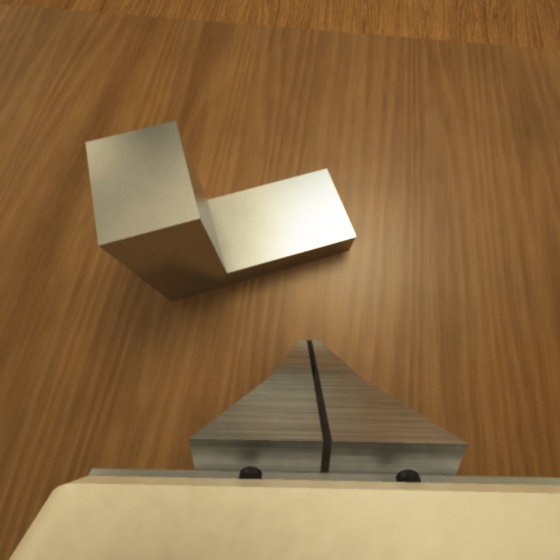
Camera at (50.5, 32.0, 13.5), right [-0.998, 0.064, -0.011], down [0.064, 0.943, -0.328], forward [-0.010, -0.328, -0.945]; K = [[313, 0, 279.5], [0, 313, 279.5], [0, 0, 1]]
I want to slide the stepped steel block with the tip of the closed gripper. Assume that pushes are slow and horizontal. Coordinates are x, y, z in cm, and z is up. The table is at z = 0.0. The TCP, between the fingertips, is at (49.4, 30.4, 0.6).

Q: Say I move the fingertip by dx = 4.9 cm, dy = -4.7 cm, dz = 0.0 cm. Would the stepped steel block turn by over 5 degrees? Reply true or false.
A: true
